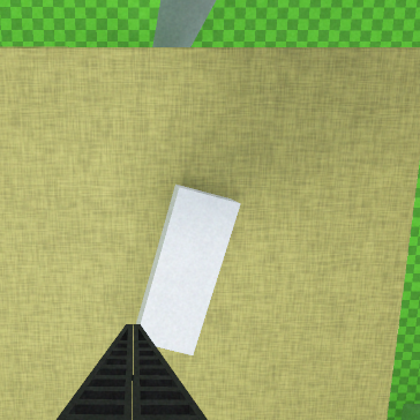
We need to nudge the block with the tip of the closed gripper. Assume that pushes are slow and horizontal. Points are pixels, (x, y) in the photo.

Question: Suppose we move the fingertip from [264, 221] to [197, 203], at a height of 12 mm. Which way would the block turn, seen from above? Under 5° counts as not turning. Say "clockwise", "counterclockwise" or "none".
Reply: counterclockwise

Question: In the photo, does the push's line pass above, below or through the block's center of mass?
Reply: Above it

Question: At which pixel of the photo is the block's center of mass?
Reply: [184, 269]

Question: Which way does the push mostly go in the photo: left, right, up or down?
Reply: left
